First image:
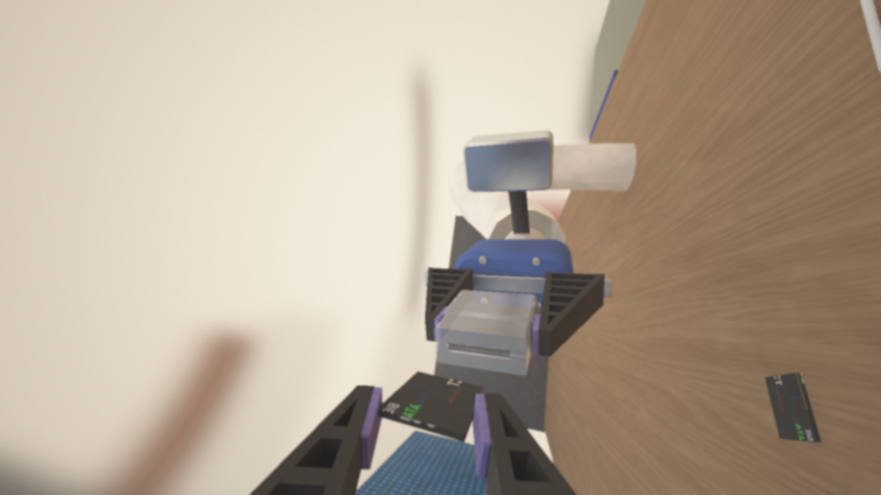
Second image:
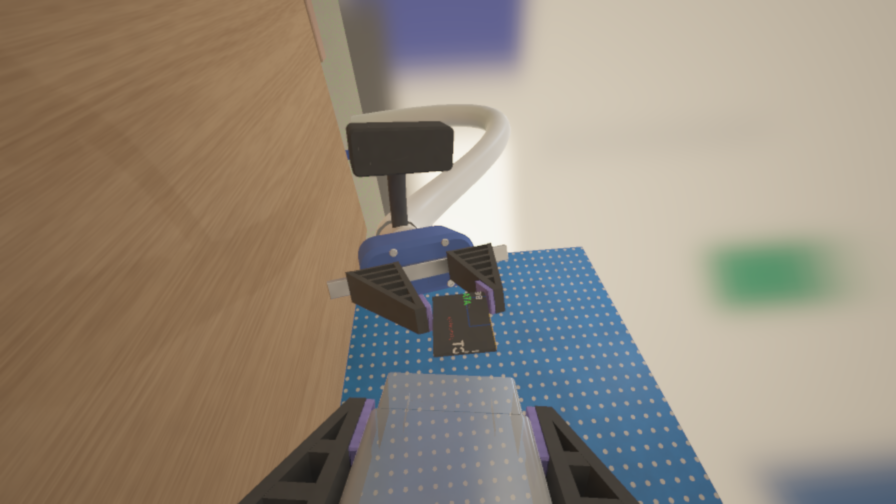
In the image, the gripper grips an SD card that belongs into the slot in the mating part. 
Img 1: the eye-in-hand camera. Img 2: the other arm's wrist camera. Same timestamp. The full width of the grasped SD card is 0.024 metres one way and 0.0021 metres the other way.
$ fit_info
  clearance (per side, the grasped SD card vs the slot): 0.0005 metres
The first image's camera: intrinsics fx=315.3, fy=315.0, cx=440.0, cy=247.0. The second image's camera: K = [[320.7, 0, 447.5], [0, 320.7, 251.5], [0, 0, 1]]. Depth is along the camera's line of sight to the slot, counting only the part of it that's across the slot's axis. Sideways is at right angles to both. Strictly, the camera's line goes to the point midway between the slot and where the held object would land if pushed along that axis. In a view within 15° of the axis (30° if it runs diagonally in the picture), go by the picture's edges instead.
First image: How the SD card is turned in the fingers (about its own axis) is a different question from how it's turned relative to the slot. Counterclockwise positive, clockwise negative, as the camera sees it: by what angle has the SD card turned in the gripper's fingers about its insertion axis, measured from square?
-4.0°

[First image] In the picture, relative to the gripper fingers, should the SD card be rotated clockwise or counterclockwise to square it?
It should be rotated counterclockwise.

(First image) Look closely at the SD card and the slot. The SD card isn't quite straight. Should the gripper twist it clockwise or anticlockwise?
anticlockwise

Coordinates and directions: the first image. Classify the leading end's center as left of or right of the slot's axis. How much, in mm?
left, 4.6 mm

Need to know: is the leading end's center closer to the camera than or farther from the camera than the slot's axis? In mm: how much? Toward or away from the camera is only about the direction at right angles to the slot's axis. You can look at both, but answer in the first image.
farther, 2.0 mm

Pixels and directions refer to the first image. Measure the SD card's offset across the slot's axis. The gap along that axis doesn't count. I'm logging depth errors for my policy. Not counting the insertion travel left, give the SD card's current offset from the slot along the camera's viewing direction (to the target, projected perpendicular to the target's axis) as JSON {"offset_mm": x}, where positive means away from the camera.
{"offset_mm": 2.0}

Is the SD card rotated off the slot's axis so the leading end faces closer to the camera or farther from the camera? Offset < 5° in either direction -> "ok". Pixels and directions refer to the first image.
farther
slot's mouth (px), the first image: (478, 350)
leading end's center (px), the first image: (449, 381)
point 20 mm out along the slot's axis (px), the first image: (464, 380)
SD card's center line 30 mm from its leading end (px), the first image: (421, 421)
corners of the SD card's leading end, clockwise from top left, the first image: (417, 370), (483, 386), (482, 392), (416, 376)
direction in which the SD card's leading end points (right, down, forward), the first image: [0.27, 0.07, 0.96]
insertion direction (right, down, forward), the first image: [0.35, -0.22, 0.91]
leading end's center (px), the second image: (465, 353)
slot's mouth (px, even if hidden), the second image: (450, 397)
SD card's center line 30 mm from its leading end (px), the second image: (458, 298)
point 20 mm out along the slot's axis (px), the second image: (451, 356)
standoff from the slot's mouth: 22.3 mm
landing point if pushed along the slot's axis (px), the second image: (466, 397)
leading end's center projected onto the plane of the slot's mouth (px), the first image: (466, 349)

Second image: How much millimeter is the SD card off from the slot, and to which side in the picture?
5.0 mm to the right

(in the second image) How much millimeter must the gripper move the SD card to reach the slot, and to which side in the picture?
5.0 mm to the left

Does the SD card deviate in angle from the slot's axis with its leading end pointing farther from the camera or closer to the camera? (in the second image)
farther

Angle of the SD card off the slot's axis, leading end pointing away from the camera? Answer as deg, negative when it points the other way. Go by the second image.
+16.6
